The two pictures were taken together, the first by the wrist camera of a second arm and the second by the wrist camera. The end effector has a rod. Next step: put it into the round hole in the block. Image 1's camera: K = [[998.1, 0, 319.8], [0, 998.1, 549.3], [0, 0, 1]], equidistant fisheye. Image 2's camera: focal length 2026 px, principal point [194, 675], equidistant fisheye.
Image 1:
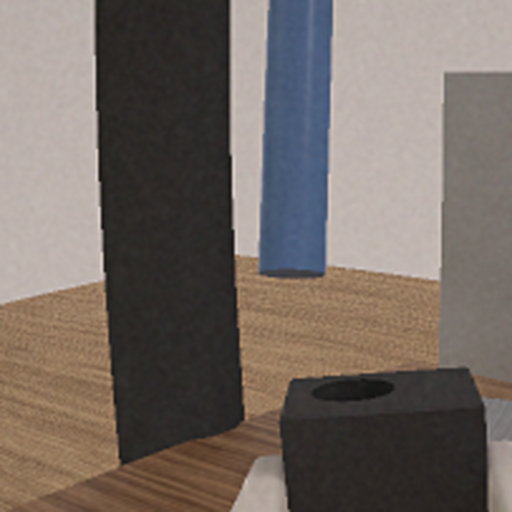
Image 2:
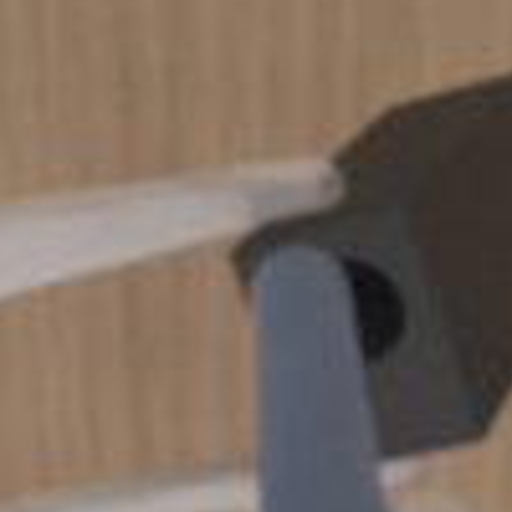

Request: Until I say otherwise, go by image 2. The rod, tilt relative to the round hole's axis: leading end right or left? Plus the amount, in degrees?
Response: left, 18 deg

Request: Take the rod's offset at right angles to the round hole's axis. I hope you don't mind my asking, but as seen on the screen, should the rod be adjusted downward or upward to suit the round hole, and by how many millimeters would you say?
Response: Downward, 8.1 mm

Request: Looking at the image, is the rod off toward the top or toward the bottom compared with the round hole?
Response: It's off toward the top of the image.
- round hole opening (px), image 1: [353, 389]
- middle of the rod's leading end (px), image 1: [291, 274]
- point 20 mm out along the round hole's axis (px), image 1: [342, 261]
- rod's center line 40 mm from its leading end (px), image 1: [299, 30]
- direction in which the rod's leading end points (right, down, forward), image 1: [-0.03, 0.99, 0.13]
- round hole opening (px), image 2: [350, 312]
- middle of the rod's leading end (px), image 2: [299, 293]
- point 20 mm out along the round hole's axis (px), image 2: [302, 370]
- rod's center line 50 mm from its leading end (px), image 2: [318, 478]
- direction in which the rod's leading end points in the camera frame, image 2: [0.02, -0.48, 0.88]
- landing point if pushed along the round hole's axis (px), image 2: [345, 244]
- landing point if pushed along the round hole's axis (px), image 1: [302, 390]
